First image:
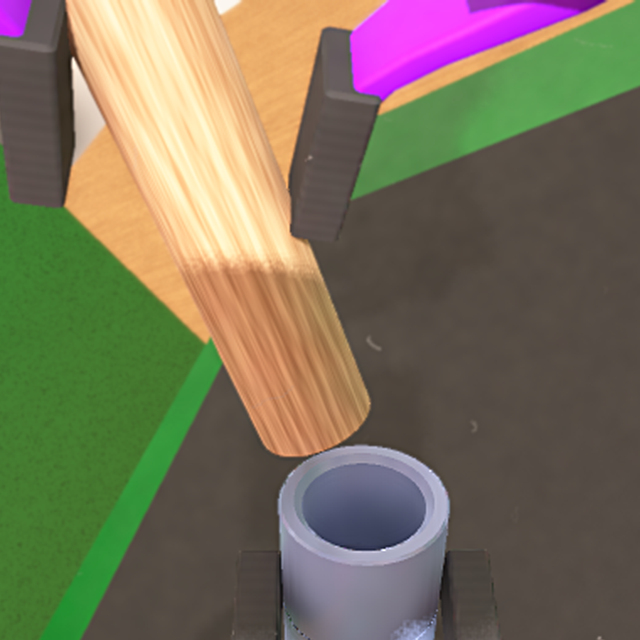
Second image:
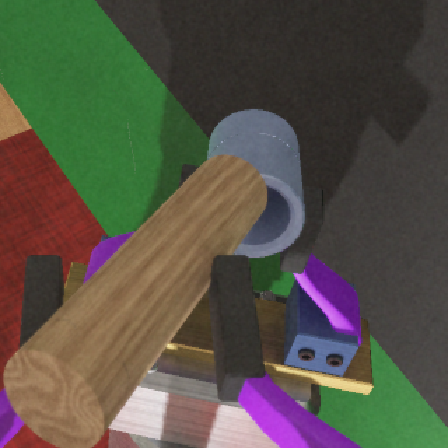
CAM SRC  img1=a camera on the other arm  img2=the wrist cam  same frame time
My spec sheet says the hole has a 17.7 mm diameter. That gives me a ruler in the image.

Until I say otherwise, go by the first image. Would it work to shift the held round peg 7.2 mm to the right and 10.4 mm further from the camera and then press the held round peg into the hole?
Not yet. That move goes the wrong way. Swing the held round peg's tail end 19° to the right and 2° nearer to the camera, pivoting on its tip. Shift the held round peg 7.2 mm to the right and 10.4 mm nearer to the camera. Then slide it straight in.
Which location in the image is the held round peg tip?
(315, 418)
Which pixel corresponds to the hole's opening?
(364, 499)
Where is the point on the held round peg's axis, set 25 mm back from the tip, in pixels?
(250, 271)
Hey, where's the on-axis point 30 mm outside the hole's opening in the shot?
(370, 317)
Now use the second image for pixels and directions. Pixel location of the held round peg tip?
(230, 190)
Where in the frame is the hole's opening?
(252, 217)
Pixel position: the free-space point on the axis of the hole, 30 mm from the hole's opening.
(250, 305)
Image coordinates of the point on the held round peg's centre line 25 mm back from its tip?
(185, 244)
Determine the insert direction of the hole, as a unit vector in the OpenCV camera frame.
[0.16, -0.49, 0.85]
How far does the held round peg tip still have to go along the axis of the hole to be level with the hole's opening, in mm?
6.2 mm
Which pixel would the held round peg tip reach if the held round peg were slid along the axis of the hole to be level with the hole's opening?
(231, 175)
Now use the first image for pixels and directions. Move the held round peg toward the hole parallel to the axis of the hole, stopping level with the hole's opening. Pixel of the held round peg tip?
(315, 450)
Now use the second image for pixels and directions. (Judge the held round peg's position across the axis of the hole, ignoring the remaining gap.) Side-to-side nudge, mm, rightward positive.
5.1 mm
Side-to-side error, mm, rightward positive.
-5.1 mm
